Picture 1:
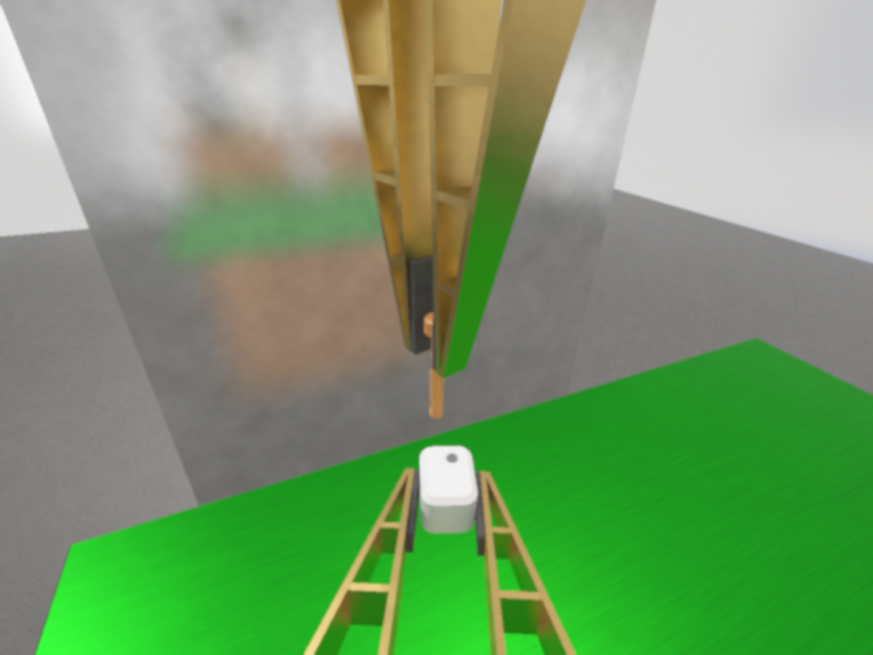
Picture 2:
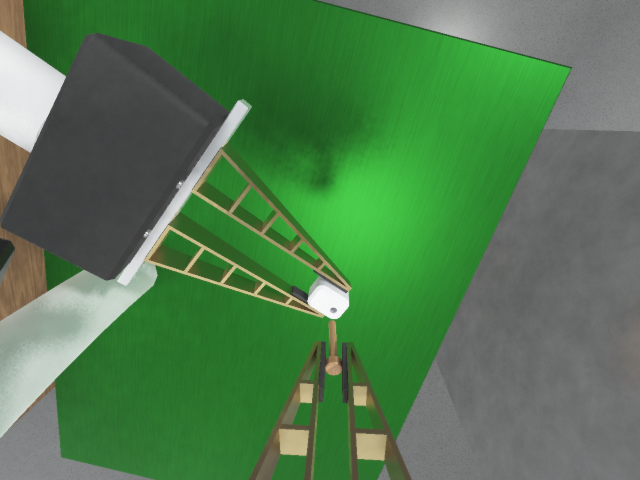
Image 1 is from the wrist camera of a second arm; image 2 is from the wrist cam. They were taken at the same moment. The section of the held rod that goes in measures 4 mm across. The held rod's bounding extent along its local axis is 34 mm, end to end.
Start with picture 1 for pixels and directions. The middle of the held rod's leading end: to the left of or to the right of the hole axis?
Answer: Left
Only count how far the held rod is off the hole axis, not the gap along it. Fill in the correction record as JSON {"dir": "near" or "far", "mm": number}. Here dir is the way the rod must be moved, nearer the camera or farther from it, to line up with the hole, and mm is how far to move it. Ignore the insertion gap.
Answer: {"dir": "far", "mm": 5.7}
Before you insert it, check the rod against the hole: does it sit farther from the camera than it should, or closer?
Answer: Closer
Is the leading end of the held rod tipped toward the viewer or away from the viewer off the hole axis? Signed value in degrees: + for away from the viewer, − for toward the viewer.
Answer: -3
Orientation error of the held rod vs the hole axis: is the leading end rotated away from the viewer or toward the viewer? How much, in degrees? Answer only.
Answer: Toward, 3°
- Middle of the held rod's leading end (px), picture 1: (436, 414)
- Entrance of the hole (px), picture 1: (452, 457)
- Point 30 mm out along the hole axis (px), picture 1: (456, 391)
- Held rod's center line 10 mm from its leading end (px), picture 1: (436, 388)
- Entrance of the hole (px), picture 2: (333, 310)
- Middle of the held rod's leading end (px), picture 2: (332, 323)
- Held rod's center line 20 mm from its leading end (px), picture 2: (333, 347)
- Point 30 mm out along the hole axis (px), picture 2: (332, 340)
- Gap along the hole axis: 24.8 mm
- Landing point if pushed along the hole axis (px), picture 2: (332, 299)
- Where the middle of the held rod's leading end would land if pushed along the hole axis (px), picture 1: (434, 469)
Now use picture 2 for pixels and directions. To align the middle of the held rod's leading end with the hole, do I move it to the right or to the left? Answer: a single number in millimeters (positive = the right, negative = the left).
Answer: 0.5
